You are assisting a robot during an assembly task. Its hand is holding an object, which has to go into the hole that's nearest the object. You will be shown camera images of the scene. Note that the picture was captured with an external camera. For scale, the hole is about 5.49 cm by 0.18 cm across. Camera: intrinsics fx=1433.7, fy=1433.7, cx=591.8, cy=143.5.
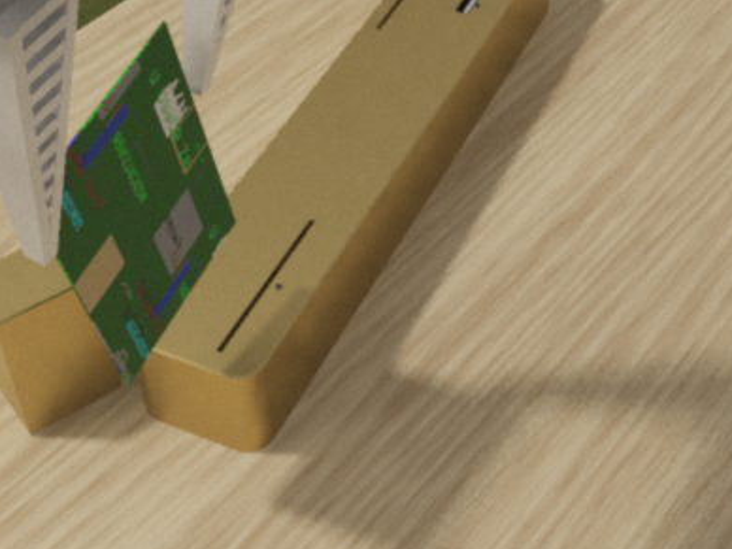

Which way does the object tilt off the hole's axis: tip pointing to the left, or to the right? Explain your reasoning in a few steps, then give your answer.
Tip at (183, 300)
50 mm back along its center line: (138, 197)
If it were straight, that would be at (159, 170)
The difference has a component of 24.6 px to the left
At about 4.31 px/mm, that's 24.6 / 4.31 = 5.7 mm
Its tail end leans asin(5.7 / 50) = 7° that way, so its tip points to the right
=> right
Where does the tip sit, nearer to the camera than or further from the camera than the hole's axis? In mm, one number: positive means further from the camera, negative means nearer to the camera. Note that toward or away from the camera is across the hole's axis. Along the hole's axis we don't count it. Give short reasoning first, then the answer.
Tip at (183, 300), hole at (267, 283)
Gap along the axis ≈ 22.6 mm
Pushed straight in, it lands at (193, 351)
Its miss has a component of 55.3 px nearer to the camera
Scale that way ≈ 2.71 px/mm
Offset = 55.3 / 2.71 = 20.4 mm
=> -20.4
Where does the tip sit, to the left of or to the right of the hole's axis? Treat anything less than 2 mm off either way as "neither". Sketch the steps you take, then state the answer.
Tip at (183, 300), hole at (267, 283)
Gap along the axis ≈ 22.6 mm
Pushed straight in, it lands at (193, 351)
Its miss has a component of 83.9 px to the left
Scale that way ≈ 3.61 px/mm
Offset = 83.9 / 3.61 = 23.2 mm
=> left
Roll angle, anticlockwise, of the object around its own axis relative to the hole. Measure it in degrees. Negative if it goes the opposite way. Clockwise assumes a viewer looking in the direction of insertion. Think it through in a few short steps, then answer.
Across its tip, its midline runs from (131, 380) to (232, 225)
Matched to the hole, that would run from (133, 381) to (230, 225)
So it's rolled about 1° clockwise
=> -1
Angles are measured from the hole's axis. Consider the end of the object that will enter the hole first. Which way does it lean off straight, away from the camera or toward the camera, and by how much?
Away from the camera, 8°
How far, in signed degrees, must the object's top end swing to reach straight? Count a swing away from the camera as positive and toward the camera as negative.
+8°
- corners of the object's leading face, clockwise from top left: (231, 225), (233, 226), (132, 380), (129, 379)
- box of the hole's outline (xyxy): [216, 220, 314, 351]
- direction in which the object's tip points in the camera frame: [-0.01, 0.58, 0.81]
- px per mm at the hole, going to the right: 3.5
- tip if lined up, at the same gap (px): (261, 231)
